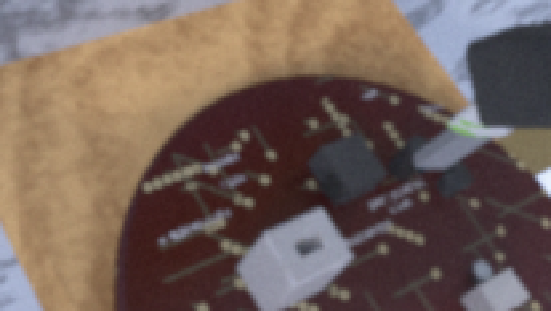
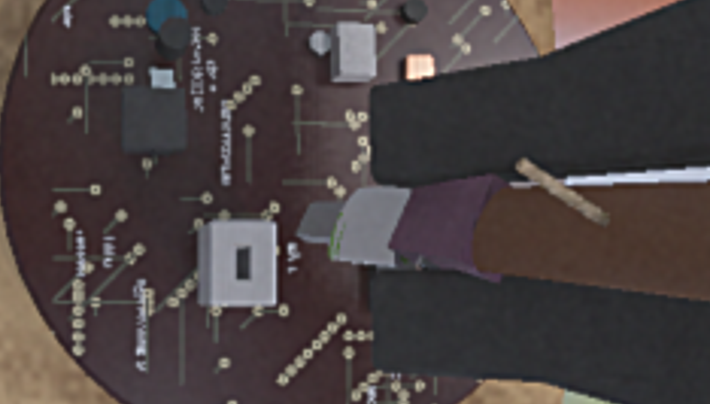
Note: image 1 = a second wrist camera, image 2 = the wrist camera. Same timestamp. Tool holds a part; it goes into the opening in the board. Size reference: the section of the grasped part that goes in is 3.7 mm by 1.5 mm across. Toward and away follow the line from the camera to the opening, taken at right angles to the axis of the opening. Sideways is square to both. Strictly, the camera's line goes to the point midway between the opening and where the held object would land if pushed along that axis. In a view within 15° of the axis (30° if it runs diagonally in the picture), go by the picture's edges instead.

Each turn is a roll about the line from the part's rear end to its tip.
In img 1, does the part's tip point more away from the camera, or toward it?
away
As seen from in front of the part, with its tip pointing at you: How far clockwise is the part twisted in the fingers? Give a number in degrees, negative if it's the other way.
-26
